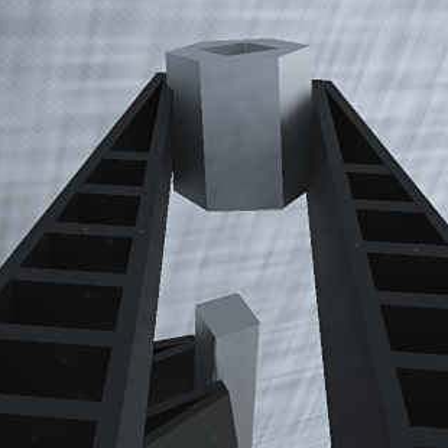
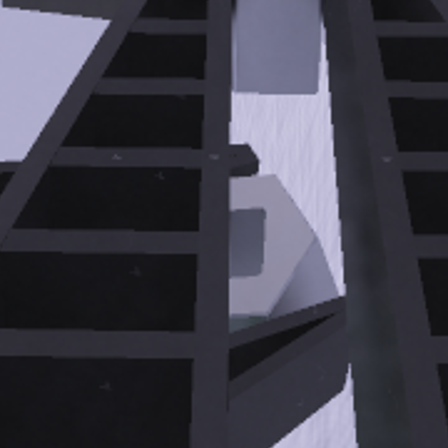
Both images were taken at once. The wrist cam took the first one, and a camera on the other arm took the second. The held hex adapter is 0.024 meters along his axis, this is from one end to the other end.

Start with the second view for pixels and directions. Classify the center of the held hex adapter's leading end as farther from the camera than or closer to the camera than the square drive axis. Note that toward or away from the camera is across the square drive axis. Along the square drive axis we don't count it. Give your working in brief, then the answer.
The second view: leading end at (226, 243), square drive at (274, 62)
The first view: leading end at (243, 189), square drive at (227, 314)
Let g be the gap along the axis, d the offset away from the second view's camera, and s the offset to the right in the second view
s ≈ -5.3 mm
In the second view it looks 22.7 mm out along the axis: 0.7 g - 0.72 d - 0.02 s = 22.7
In the first view it looks 20.1 mm out along the axis: 0.74 g + 0.33 d + 0.59 s = 20.1
Solving: g = 31.7 mm, d = -0.6 mm
Final answer: Closer
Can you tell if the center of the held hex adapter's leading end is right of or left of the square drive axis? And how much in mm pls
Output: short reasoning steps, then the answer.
Leading end at (226, 243), square drive at (274, 62)
Gap along the axis ≈ 31.6 mm
Pushed straight on, it lands at (226, 66)
Its miss has a component of 47.4 px left
Scale that way ≈ 9.02 px/mm
Offset = 47.4 / 9.02 = 5.3 mm
Final answer: Left, 5.3 mm
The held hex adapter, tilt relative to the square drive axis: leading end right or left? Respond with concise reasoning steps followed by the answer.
Leading end at (226, 243)
10 mm back along its center line: (245, 287)
If it were straight, that would be at (225, 291)
The difference has a component of 19.5 px right
At about 7.71 px/mm, that's 19.5 / 7.71 = 2.5 mm
Its tail end leans asin(2.5 / 10) = 14° that way, so its leading end points left
Final answer: Left
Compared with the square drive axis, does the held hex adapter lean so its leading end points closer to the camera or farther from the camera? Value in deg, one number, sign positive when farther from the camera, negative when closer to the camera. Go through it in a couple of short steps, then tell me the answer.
Leading end at (226, 243)
10 mm back along its center line: (245, 287)
If it were straight, that would be at (225, 291)
The difference has a component of 3.5 px farther from the camera
At about 6.59 px/mm, that's 3.5 / 6.59 = 0.5 mm
Its tail end leans asin(0.5 / 10) = 3° that way, so its leading end points closer to the camera
Final answer: -3
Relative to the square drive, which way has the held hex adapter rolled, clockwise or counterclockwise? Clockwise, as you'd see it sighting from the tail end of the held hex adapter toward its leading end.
Counterclockwise
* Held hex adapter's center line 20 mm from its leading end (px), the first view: (238, 72)
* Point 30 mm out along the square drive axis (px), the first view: (232, 181)
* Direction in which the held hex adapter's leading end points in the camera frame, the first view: [0.06, 0.98, 0.18]
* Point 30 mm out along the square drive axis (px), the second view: (268, 231)
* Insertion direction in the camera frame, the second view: [-0.01, -0.79, -0.61]
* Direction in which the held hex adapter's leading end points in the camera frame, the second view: [-0.26, -0.73, -0.62]
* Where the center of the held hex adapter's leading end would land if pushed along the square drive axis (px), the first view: (236, 334)
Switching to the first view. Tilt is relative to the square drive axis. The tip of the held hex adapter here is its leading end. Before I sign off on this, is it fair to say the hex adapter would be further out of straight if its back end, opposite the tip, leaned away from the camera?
Yes
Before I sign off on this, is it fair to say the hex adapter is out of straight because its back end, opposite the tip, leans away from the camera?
Yes
